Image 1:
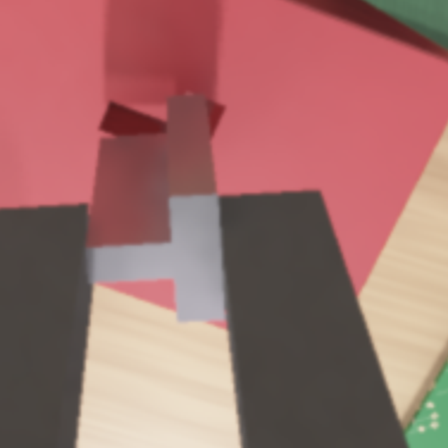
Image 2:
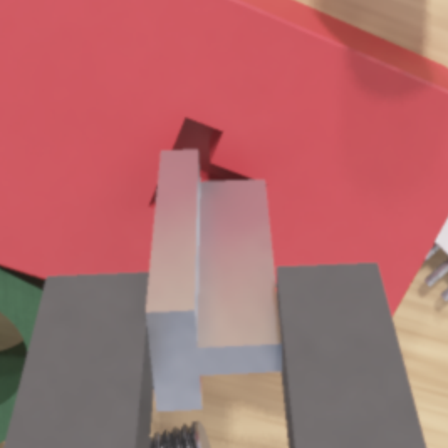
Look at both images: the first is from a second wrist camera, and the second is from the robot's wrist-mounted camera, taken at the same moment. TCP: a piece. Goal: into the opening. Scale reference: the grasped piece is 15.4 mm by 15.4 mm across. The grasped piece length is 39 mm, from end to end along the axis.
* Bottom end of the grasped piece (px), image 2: (215, 193)
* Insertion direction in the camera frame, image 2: [-0.10, -0.45, 0.89]
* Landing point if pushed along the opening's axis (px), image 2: (214, 181)
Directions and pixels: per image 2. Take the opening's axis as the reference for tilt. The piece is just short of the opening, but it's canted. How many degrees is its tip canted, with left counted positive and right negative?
-2°
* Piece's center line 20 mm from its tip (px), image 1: (154, 199)
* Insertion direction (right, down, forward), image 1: [0.03, -0.34, 0.94]
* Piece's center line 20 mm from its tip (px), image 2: (215, 267)
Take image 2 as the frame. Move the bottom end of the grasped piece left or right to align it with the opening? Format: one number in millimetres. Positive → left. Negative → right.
-0.1
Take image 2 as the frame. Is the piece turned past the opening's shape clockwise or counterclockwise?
counterclockwise
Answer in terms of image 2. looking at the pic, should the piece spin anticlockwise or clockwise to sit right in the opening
clockwise
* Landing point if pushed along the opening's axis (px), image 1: (155, 133)
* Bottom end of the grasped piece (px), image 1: (154, 148)
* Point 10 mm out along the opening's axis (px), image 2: (216, 205)
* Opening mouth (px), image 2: (214, 180)
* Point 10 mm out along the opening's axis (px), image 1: (152, 165)
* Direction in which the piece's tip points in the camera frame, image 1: [0.00, -0.22, 0.98]
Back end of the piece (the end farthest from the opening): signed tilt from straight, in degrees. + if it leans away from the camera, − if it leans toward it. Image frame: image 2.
7°
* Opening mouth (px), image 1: (154, 134)
